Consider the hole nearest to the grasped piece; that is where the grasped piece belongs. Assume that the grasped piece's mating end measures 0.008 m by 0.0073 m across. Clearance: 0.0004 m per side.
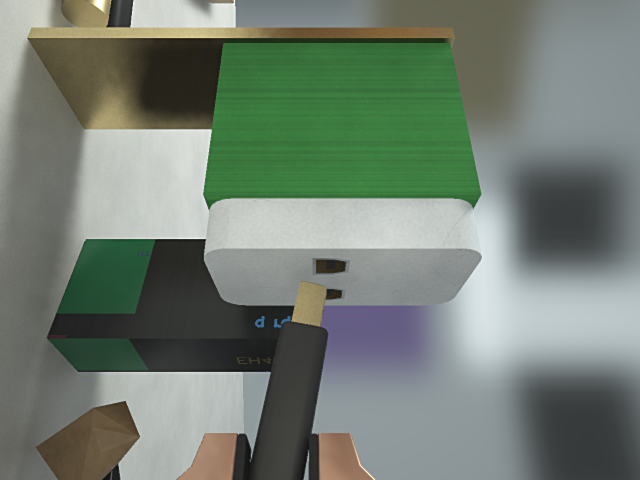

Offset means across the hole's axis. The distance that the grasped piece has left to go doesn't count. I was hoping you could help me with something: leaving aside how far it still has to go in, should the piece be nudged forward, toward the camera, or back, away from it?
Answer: forward
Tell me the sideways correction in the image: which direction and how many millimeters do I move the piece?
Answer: Right, 4.8 mm
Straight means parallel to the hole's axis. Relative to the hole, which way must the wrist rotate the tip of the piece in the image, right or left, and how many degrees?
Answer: Left, 10 degrees
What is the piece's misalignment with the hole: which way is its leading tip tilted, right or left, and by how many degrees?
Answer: Right, 10 degrees
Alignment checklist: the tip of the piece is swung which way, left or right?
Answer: right
